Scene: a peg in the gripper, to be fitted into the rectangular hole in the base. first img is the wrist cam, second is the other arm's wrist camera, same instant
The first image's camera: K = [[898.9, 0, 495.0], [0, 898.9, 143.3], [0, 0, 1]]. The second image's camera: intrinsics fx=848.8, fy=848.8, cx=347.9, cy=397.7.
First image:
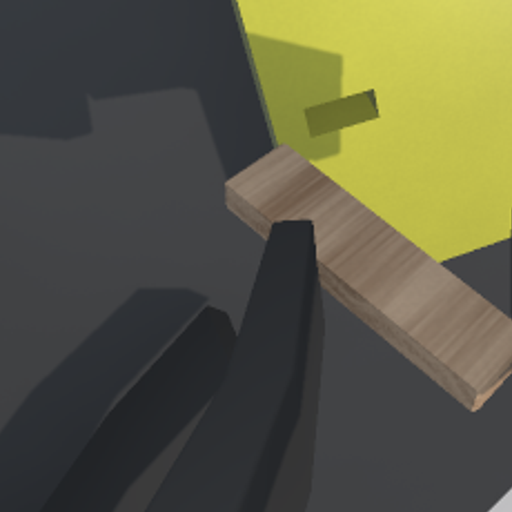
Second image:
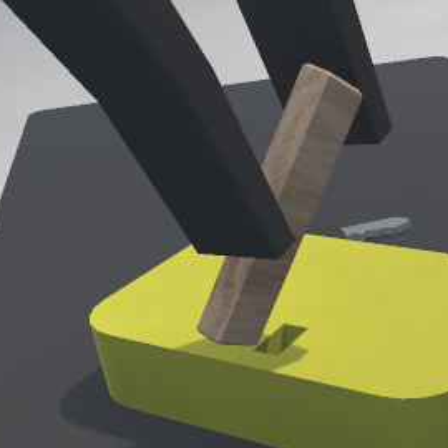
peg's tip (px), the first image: [253, 172]
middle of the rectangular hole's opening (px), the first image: [342, 113]
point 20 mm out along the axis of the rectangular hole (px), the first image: [378, 185]
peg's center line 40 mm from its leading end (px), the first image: [455, 336]
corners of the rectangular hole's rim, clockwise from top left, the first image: [303, 109], [374, 88], [379, 117], [310, 138]
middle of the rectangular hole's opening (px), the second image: [280, 339]
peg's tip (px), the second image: [226, 339]
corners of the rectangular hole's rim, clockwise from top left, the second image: [252, 350], [284, 323], [308, 328], [277, 355]
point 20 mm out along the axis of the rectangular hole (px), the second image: [267, 245]
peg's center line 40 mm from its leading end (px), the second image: [314, 126]
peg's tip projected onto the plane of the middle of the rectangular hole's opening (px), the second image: [233, 379]
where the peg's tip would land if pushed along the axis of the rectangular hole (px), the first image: [243, 141]
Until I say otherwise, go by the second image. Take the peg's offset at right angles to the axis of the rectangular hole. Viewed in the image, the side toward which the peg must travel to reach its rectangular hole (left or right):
Right
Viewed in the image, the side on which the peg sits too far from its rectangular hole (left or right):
Left
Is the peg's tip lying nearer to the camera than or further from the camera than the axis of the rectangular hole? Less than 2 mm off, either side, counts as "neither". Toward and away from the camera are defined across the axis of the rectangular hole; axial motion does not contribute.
nearer
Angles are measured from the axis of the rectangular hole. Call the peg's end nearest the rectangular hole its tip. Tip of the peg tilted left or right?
Left
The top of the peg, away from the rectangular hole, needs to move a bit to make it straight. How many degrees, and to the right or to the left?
31° to the left
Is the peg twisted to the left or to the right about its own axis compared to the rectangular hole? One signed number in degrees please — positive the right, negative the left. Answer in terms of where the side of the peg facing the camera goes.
-6
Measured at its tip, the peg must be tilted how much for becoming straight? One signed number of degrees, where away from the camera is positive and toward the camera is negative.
+13°
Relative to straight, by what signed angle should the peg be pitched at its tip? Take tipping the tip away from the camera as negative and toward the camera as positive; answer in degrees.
-13°
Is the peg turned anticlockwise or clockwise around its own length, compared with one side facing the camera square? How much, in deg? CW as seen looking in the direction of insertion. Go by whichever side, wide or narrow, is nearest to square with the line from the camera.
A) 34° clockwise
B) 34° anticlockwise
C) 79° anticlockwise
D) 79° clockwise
A
